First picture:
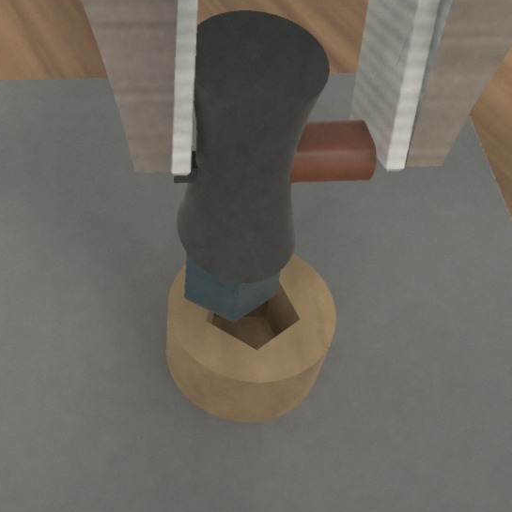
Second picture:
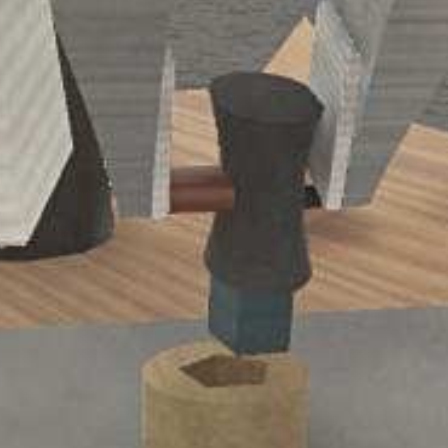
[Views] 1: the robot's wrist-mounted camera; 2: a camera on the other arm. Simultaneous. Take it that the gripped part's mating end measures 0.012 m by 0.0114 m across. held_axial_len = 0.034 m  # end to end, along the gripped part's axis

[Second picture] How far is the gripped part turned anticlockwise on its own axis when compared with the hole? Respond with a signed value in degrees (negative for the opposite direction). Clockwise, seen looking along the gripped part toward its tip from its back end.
1
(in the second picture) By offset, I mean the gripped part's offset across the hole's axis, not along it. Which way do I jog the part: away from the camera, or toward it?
toward
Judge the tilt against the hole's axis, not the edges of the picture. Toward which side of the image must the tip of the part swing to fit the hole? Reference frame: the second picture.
Right
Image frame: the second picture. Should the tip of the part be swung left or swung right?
It should be swung right.
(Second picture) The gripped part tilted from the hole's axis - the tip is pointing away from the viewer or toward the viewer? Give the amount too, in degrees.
8° away
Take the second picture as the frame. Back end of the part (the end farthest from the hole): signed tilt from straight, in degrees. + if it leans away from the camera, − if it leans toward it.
-8°
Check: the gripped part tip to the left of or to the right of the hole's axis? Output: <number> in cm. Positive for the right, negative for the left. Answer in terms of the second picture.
0.4
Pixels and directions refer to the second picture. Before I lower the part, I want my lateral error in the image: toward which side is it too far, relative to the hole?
The right.
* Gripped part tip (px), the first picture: [228, 287]
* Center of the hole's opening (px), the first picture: [251, 307]
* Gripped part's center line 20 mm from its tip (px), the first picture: [242, 168]
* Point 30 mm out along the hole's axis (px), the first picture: [284, 153]
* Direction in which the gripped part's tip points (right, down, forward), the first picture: [0.02, 0.71, 0.71]
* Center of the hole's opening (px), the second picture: [227, 371]
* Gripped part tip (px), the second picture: [253, 337]
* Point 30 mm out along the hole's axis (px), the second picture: [229, 155]
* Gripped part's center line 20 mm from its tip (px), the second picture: [260, 202]
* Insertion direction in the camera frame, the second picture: [-0.07, 0.93, 0.37]
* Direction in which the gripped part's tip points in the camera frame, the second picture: [-0.11, 0.86, 0.49]
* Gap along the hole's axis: 0.5 cm
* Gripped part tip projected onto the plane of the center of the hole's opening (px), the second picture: [252, 369]
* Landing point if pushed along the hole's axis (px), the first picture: [224, 307]
